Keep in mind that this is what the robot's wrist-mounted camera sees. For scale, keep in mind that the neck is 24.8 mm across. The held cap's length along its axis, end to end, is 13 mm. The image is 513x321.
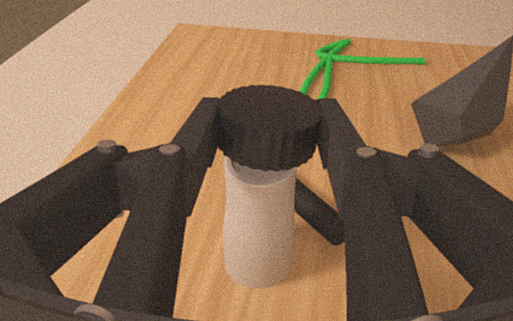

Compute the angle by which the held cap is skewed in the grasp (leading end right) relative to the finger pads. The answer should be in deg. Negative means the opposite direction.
-5

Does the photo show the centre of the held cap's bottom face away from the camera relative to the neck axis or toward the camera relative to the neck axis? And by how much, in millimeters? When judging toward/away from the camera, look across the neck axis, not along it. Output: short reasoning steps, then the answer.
Leading end at (266,142), neck at (260,159)
Gap along the axis ≈ 10.6 mm
Pushed straight on, it lands at (265,165)
Its miss has a component of 5.6 px toward the camera
Scale that way ≈ 2.07 px/mm
Offset = 5.6 / 2.07 = 2.7 mm
=> 2.7 mm toward

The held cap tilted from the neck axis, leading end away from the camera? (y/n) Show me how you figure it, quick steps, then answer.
Leading end at (266,142)
10 mm back along its center line: (269,114)
If it were straight, that would be at (266,117)
The difference has a component of 3.6 px away from the camera
At about 2.04 px/mm, that's 3.6 / 2.04 = 1.8 mm
Its top leans asin(1.8 / 10) = 10° that way, so its leading end points toward the camera
=> No

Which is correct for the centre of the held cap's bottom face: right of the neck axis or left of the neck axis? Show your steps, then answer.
Leading end at (266,142), neck at (260,159)
Gap along the axis ≈ 10.6 mm
Pushed straight on, it lands at (265,165)
Its miss has a component of 4.9 px right
Scale that way ≈ 2.98 px/mm
Offset = 4.9 / 2.98 = 1.6 mm
=> Right

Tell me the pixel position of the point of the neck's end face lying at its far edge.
(261,136)

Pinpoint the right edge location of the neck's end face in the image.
(295,159)

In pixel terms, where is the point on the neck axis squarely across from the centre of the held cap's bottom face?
(261,136)
